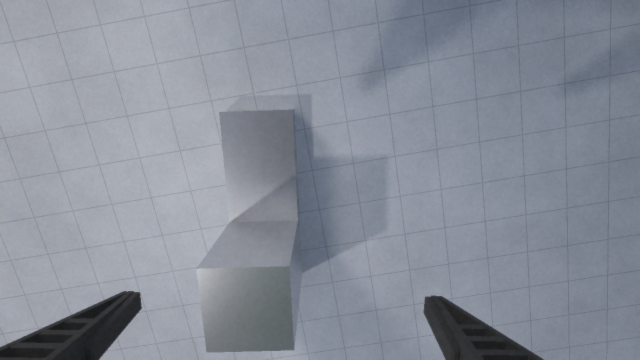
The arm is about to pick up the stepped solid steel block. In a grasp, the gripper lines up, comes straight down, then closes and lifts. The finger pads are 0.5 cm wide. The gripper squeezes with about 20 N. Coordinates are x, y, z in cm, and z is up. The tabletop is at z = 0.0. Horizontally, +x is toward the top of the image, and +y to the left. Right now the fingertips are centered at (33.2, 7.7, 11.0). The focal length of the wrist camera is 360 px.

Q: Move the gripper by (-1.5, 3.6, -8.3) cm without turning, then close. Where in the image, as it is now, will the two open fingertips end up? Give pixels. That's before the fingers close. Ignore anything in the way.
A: (153, 236) and (308, 239)

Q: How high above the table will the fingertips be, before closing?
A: 2.7 cm

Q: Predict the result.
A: It's held firmly, and lifts cleanly.
